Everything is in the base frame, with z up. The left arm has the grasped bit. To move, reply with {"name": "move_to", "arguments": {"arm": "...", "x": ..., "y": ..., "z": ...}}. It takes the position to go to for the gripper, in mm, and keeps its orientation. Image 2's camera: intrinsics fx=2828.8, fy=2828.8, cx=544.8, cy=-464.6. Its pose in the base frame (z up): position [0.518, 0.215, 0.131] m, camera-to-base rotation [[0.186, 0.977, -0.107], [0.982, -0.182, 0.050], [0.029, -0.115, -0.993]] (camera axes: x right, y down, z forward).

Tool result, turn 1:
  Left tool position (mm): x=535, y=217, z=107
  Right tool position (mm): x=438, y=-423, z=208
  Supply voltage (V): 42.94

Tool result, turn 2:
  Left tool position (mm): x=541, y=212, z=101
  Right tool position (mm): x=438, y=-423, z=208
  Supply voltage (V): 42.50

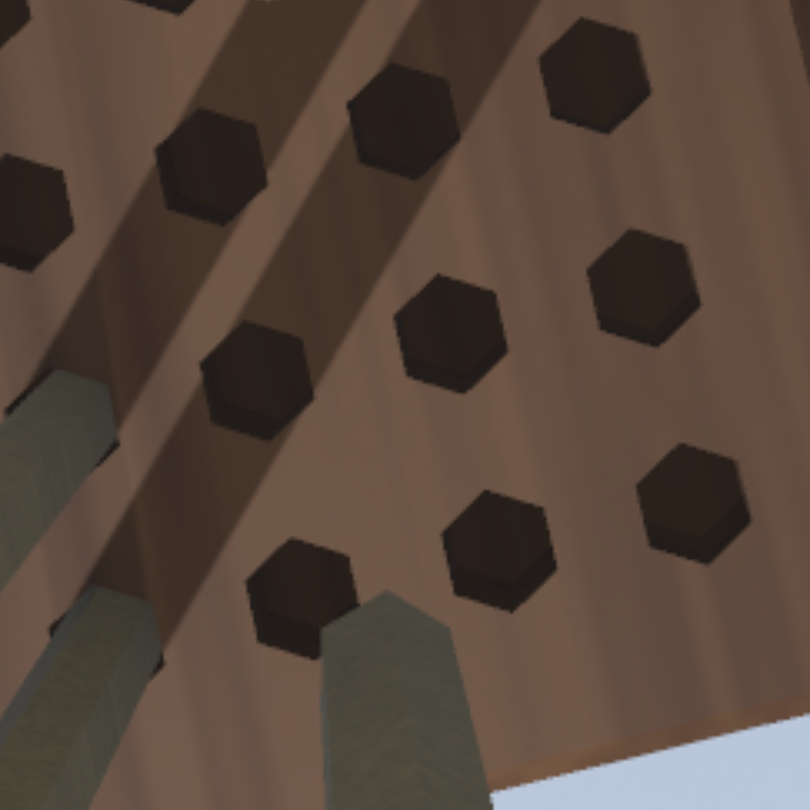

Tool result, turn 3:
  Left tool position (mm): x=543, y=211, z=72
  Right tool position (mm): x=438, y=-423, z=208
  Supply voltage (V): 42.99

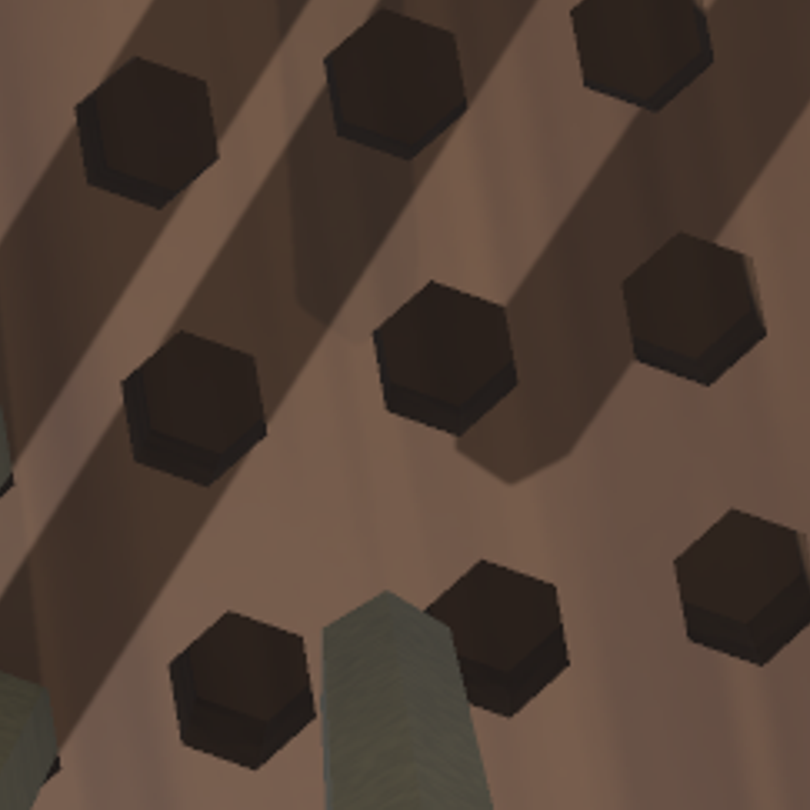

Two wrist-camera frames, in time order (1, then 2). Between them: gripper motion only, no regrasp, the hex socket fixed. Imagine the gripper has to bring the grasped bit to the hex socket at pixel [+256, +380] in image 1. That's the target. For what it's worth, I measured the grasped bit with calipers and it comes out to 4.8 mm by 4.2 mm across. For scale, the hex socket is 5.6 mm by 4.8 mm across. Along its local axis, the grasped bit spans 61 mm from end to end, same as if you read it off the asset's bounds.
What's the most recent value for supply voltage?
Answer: 42.99 V
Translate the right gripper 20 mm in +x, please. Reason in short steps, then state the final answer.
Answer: Now at x=438, y=-423, z=208
Move by x=20, y=0, z=0
x: 438 + 20 = 458
y: -423 + 0 = -423
z: 208 + 0 = 208
Final answer: {"name": "move_to", "arguments": {"arm": "right", "x": 458, "y": -423, "z": 208}}
